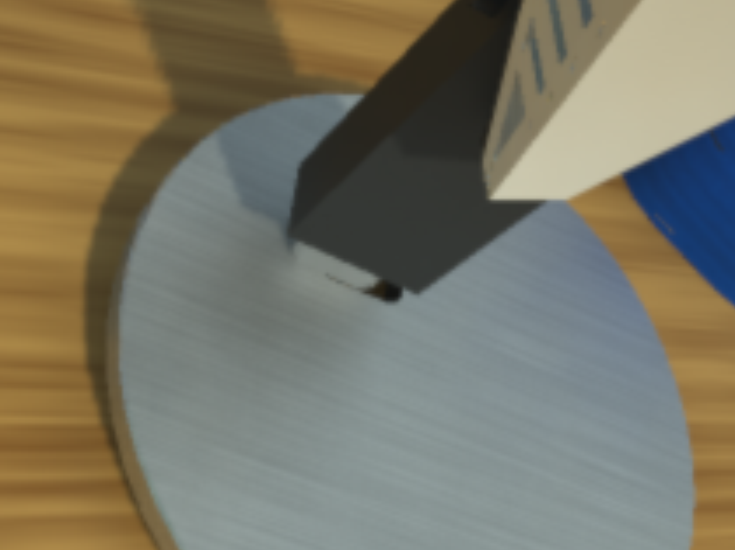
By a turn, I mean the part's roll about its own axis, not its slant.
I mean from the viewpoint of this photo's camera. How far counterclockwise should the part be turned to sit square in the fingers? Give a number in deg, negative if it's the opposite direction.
13
